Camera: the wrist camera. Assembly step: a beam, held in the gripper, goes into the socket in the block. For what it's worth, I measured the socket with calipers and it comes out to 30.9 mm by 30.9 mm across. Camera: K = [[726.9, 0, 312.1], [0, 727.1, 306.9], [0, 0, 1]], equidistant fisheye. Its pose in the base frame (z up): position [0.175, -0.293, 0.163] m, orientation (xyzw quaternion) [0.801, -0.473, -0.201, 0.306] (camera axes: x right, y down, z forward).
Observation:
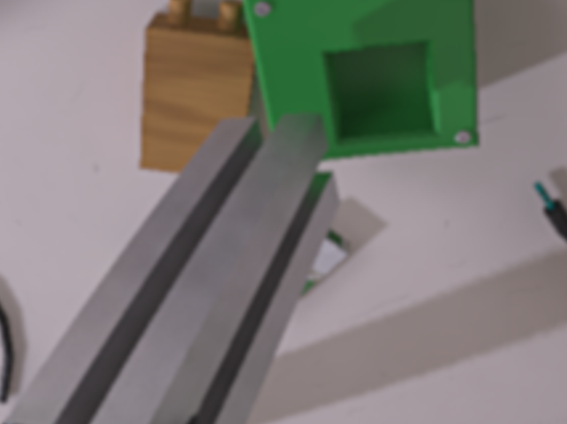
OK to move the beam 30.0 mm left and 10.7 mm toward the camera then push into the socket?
No. That move goes the wrong way. Tilt the beam's tail end 14° right, pivoting on its tip. Twist it 3° clockwise, as seen from its tail end. Shift the beam 30.0 mm right and 10.7 mm toward the camera. Then guide it straight in.
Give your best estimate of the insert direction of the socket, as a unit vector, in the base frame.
[0.00, 0.00, -1.00]
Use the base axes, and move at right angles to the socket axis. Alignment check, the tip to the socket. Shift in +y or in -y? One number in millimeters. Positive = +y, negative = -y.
-21.4
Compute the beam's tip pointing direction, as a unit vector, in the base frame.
[0.12, -0.20, -0.97]
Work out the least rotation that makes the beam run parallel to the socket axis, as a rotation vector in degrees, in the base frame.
[12, 7, 0]
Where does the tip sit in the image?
[281, 160]
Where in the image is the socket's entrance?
[383, 93]
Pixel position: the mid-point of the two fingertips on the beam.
[107, 414]
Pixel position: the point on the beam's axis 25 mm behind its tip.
[253, 209]
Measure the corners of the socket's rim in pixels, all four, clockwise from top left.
[326, 54], [429, 43], [435, 132], [340, 141]
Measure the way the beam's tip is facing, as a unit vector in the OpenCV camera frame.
[0.27, -0.66, 0.70]
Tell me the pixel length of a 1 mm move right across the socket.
3.2
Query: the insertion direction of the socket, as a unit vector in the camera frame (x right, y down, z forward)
[0.03, -0.68, 0.73]
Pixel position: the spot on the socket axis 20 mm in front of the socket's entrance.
[386, 124]
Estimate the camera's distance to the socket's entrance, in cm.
22.8 cm
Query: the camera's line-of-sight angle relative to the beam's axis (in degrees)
36
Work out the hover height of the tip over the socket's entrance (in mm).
23.8
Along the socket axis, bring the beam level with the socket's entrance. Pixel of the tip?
[286, 122]
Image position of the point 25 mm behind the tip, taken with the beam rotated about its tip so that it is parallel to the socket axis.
[275, 210]
